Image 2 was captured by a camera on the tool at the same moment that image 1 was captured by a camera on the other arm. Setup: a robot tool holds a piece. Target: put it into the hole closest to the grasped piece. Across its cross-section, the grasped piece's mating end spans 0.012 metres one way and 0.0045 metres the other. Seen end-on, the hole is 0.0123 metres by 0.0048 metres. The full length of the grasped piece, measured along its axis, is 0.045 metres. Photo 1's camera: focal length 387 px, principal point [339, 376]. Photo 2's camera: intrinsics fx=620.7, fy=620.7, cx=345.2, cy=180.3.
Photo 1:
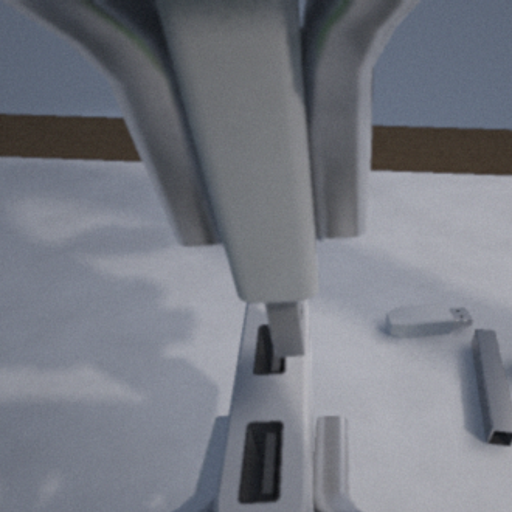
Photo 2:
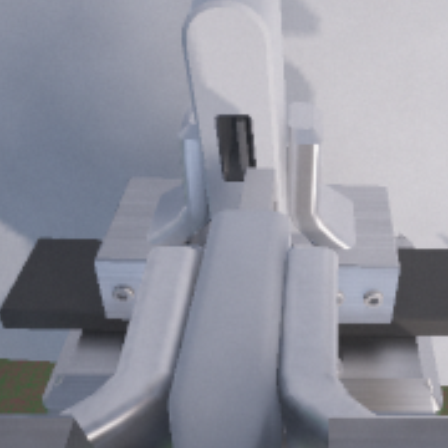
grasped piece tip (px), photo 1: [291, 331]
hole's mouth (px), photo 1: [271, 348]
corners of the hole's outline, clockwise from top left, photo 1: [260, 326], [285, 325], [283, 372], [255, 373]
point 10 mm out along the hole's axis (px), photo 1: [263, 303]
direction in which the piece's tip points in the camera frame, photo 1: [0.03, 0.66, 0.75]
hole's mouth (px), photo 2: [236, 149]
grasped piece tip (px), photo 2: [263, 198]
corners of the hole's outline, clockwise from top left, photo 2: [217, 116], [248, 116], [255, 179], [225, 180]
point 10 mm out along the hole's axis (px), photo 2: [230, 189]
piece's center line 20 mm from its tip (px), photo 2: [248, 298]
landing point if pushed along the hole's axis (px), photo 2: [266, 169]
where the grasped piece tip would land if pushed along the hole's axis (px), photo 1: [295, 363]
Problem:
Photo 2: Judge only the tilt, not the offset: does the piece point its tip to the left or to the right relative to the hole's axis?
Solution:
right
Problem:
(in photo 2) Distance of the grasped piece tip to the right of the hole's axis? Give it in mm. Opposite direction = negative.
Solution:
5
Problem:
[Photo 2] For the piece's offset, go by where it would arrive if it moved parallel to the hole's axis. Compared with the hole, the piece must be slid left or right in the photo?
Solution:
Left
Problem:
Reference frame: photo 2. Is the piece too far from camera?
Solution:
Yes
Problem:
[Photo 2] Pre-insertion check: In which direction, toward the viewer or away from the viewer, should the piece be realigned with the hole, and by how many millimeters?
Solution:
Toward the viewer, 3 mm
